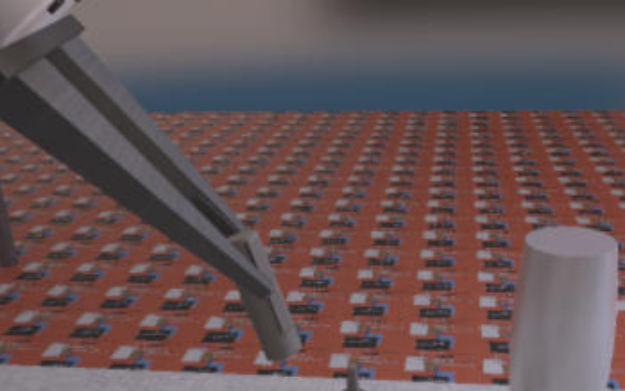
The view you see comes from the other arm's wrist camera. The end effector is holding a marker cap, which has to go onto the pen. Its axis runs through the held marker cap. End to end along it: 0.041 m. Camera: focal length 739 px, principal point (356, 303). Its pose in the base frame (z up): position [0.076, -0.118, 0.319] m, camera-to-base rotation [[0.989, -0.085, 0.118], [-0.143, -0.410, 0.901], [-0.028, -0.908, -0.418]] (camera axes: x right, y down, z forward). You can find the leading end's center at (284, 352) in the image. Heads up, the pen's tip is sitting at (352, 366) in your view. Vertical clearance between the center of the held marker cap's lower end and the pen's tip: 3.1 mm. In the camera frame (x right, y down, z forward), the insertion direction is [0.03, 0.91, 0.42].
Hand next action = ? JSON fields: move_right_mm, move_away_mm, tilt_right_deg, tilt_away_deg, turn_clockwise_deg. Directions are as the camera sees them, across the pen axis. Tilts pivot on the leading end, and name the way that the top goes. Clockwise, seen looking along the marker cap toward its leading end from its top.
{"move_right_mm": 21.6, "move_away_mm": -6.2, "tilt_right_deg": 17, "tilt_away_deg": -8, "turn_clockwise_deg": 0}
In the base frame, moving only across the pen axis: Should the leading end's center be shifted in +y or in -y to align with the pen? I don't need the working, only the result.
-y
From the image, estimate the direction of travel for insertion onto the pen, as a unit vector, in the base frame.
[0.00, 0.00, -1.00]
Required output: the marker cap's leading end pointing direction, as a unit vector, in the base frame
[0.28, -0.16, -0.95]
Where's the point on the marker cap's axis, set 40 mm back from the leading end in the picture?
(238, 238)
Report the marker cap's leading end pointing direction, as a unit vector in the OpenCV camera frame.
[0.33, 0.90, 0.29]
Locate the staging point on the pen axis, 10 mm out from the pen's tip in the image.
(351, 338)
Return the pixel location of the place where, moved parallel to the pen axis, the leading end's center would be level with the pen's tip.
(285, 361)
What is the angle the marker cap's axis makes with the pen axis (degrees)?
19°
